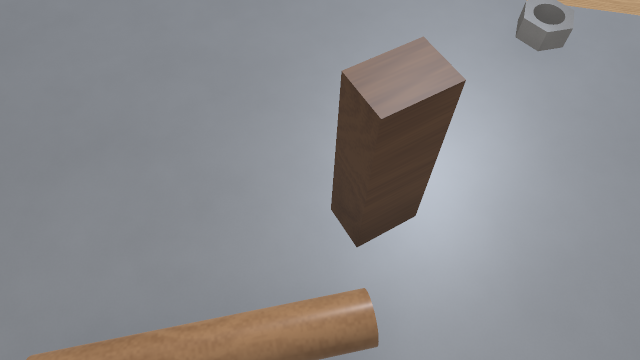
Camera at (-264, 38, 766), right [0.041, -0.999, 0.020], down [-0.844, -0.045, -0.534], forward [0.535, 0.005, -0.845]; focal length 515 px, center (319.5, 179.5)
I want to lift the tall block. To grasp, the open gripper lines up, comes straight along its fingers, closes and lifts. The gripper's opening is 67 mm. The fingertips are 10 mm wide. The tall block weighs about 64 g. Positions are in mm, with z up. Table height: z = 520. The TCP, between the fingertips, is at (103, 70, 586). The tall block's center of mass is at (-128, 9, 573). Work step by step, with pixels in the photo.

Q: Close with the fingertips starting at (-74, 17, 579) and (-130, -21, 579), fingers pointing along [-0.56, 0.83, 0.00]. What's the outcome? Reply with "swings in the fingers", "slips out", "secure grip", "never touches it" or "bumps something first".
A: Open fingertips: (369, 62) and (454, 155)
Their height above the table: 59 mm
Way in: clear.
Between the pads: nothing. They close 5 mm short of it.
Answer: never touches it
